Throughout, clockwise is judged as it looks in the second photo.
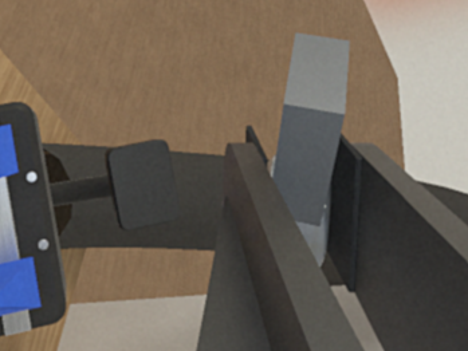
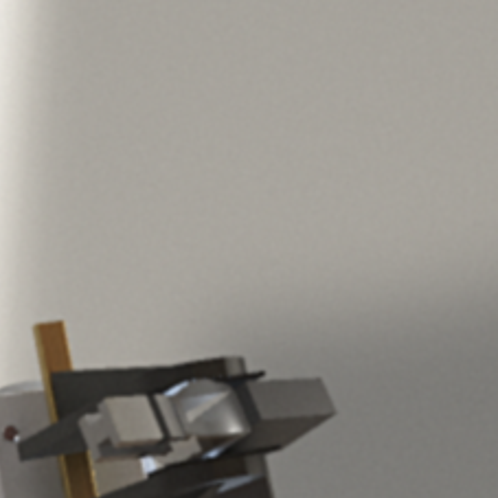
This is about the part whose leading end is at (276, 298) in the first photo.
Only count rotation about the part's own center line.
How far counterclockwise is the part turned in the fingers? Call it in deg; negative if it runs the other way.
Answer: 15
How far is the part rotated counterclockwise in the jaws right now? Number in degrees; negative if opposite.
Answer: 15
